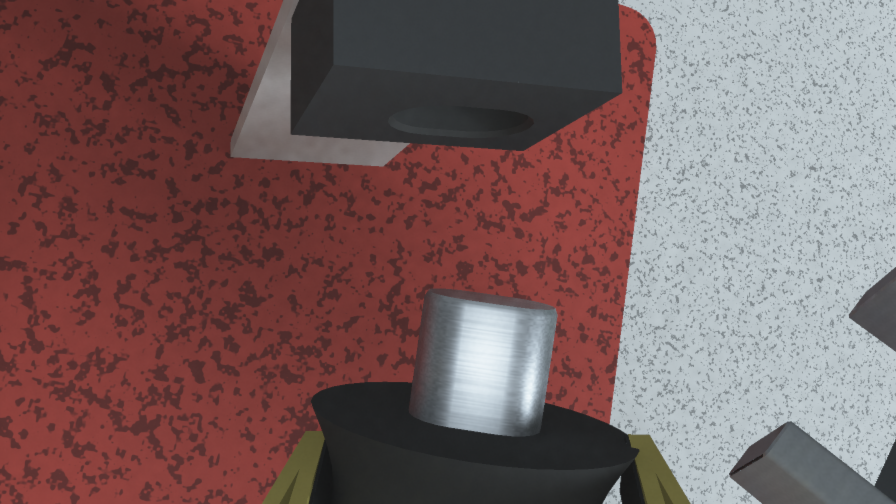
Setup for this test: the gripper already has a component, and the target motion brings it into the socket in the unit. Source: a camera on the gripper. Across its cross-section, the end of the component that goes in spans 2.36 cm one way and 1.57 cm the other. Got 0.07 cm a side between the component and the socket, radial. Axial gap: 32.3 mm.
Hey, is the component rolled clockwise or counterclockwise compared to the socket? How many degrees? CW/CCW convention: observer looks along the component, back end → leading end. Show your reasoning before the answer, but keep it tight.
Across its leading end, its midline runs from (429, 289) to (554, 307)
Matched to the socket, that would run from (432, 292) to (548, 304)
So it's rolled about 21° counterclockwise
So: counterclockwise, 21°
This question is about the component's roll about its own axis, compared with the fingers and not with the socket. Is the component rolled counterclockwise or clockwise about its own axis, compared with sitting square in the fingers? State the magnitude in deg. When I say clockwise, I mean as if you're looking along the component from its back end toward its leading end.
counterclockwise, 1°
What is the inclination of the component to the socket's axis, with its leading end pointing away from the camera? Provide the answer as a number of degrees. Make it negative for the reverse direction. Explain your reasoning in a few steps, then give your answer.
If it were straight, the component would be seen about 85° from end-on
It's seen about 96° from end-on
Its back end leans 96 - 85 = 11° away from the camera, so its leading end points towards the camera
So: -11
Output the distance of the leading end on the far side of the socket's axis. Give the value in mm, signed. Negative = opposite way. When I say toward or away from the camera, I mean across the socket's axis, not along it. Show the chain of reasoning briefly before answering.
Leading end at (491, 298), socket at (461, 122)
Gap along the axis ≈ 32.3 mm
Pushed straight in, it lands at (487, 120)
Its miss has a component of 2.2 px towards the camera
Scale that way ≈ 1.53 px/mm
Offset = 2.2 / 1.53 = 1.4 mm
So: -1.4
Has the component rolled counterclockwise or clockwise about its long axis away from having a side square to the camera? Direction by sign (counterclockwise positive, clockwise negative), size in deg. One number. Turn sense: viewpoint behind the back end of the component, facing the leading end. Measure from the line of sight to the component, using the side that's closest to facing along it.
-1
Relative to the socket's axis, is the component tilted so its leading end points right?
yes
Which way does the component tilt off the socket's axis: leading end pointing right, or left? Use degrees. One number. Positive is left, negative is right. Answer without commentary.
-9
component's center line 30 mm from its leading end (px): (467, 465)
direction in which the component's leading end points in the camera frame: [0.14, -0.99, -0.06]
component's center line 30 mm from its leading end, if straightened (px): (495, 473)
